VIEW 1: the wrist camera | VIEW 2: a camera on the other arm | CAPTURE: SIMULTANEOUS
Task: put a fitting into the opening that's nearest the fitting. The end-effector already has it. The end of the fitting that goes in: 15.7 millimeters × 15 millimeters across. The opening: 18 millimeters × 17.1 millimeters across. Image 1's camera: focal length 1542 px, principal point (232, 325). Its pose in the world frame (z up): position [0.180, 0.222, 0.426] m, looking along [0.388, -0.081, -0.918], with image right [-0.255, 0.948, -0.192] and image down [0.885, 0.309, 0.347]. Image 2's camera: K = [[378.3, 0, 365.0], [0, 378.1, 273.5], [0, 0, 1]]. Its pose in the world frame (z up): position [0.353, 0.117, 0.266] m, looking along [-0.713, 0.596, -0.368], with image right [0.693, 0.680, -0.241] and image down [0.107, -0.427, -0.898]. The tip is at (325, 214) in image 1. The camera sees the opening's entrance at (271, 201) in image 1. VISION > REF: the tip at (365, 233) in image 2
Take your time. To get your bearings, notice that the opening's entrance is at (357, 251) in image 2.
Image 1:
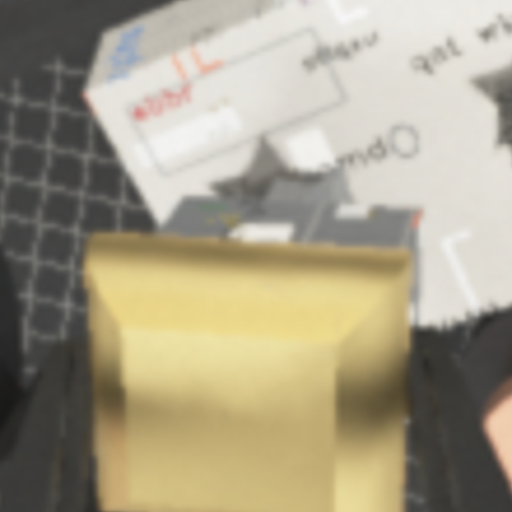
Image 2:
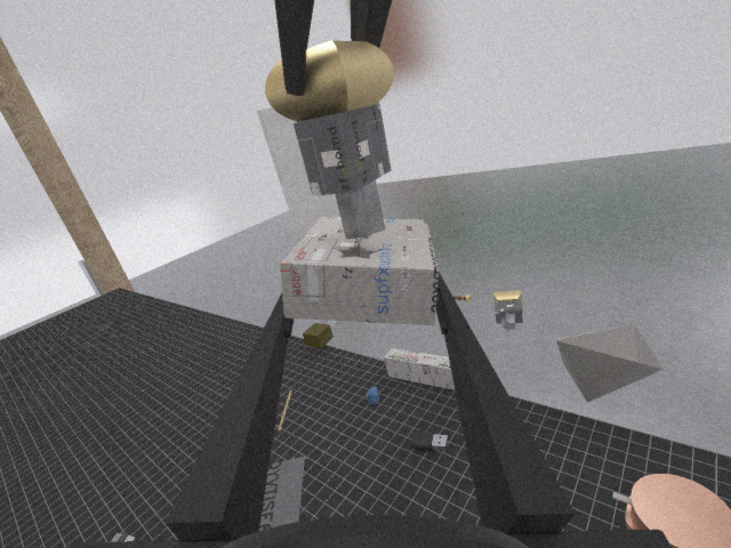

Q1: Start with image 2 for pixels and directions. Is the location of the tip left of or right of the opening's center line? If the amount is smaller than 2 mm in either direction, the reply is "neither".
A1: Right
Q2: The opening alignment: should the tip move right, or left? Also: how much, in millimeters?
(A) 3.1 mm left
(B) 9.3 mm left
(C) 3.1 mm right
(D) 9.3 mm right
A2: A
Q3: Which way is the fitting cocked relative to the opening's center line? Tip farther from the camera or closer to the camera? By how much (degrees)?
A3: 3 degrees farther
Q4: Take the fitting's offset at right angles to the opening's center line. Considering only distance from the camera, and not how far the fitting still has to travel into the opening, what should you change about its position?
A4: Move it closer to the camera
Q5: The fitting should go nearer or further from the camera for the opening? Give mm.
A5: Nearer, 6.9 mm.
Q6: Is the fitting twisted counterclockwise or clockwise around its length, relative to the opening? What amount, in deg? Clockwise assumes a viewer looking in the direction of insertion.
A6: 24 degrees clockwise
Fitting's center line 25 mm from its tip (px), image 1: (294, 281)
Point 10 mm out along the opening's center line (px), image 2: (357, 225)
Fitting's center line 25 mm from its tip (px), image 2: (351, 169)
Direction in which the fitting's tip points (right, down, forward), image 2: [0.20, 0.89, 0.40]
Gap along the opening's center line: 5.3 mm
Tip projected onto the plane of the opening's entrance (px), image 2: (364, 245)
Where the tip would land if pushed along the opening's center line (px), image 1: (325, 196)
